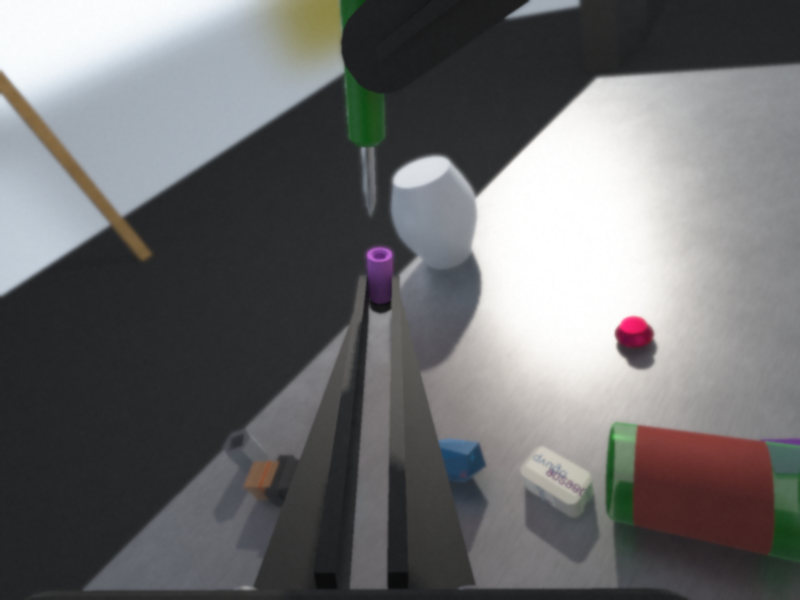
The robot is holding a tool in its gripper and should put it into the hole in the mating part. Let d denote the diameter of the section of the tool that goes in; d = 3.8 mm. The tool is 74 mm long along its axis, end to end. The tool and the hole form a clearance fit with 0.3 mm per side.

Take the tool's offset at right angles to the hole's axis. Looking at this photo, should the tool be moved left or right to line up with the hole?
It should be moved right.

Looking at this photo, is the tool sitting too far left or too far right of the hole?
It's sitting too far left.

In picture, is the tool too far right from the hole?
No
